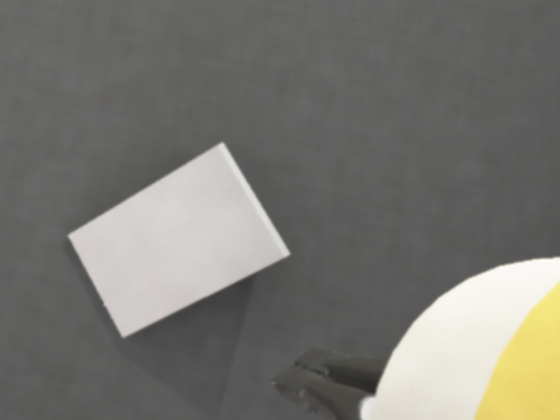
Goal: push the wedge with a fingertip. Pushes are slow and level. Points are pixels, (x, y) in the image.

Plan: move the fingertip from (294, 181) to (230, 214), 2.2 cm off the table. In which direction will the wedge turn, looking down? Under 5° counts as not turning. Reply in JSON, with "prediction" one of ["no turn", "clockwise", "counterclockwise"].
{"prediction": "no turn"}

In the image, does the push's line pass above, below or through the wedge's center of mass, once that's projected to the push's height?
Through it

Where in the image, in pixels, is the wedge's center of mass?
(188, 234)

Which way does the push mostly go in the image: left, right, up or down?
left
